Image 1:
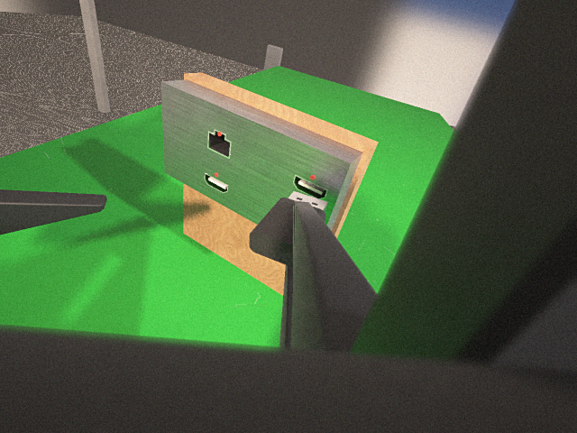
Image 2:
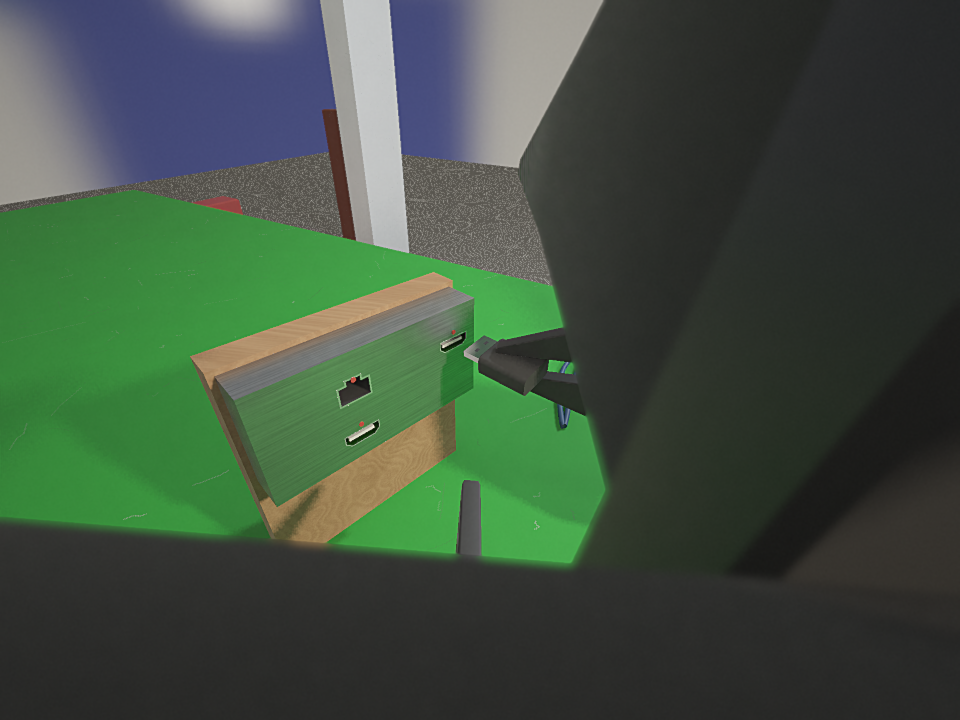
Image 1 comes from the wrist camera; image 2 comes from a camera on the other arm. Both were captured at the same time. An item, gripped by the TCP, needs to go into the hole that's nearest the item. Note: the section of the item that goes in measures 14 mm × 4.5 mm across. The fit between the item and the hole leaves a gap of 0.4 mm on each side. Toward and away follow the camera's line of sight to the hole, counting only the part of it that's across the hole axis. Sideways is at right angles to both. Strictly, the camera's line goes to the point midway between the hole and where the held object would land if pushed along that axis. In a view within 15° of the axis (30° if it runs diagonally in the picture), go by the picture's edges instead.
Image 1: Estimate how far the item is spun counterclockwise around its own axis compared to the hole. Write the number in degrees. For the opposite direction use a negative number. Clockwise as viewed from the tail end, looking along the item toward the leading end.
5
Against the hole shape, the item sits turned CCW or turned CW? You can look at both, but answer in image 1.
CCW
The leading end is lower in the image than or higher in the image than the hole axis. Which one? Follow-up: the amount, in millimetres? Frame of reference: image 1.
lower, 3.9 mm
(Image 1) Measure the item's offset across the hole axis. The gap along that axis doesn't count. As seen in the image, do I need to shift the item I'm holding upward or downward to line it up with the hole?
upward
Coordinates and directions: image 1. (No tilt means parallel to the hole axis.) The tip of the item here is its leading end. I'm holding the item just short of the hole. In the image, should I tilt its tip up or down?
Down
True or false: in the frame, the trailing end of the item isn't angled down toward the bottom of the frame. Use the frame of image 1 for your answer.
False
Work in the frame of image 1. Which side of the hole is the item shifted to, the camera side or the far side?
The camera side, 1.8 mm.
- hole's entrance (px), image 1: (309, 188)
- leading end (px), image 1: (309, 200)
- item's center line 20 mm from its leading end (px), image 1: (290, 229)
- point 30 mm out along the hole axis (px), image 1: (271, 219)
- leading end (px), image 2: (473, 346)
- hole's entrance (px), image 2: (453, 342)
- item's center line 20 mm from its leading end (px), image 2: (512, 365)
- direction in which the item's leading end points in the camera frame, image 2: [-0.79, -0.40, 0.46]
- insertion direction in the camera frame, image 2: [-0.71, -0.40, 0.57]
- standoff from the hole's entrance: 8.2 mm
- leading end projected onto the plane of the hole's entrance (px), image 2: (460, 339)
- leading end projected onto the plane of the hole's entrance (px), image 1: (318, 193)
